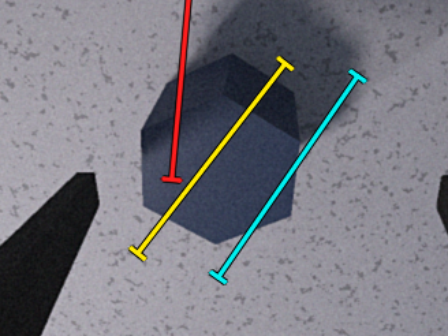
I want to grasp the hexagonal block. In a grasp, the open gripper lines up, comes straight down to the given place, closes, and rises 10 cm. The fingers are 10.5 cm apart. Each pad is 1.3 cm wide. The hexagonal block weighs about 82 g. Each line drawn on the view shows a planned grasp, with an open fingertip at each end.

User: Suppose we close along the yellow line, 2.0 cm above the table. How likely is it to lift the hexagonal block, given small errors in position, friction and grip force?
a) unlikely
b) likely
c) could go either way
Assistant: b
